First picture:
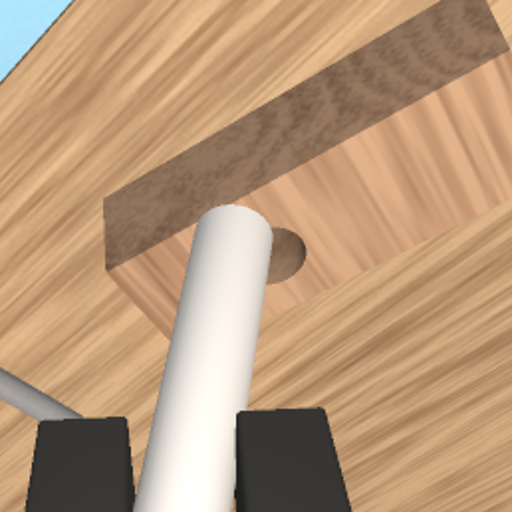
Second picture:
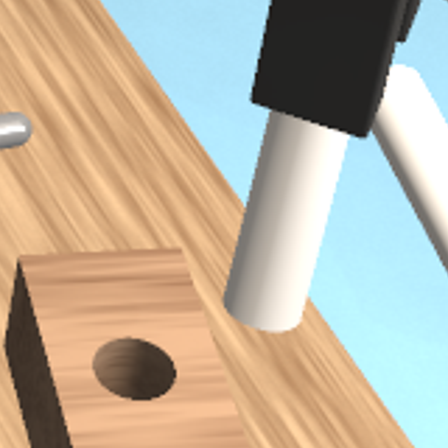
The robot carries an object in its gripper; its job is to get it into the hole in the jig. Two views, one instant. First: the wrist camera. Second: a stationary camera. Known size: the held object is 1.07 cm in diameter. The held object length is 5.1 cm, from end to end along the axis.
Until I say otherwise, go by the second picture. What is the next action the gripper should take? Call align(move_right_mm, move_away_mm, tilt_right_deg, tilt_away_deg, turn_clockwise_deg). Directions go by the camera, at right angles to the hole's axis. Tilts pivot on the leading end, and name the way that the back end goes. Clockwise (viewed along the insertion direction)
align(-15.0, -5.0, -1, -13, 0)
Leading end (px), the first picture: (233, 236)
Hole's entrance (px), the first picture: (269, 256)
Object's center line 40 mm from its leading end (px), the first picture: (190, 466)
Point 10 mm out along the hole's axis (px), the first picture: (277, 301)
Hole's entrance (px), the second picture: (134, 368)
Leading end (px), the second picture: (261, 308)
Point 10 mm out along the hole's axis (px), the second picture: (144, 317)
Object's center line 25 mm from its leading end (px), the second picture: (302, 149)
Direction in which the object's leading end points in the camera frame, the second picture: [-0.16, 0.91, 0.39]
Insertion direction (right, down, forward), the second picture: [-0.09, 0.81, 0.58]
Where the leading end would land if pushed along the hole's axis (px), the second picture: (248, 369)
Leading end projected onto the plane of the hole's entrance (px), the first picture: (225, 183)
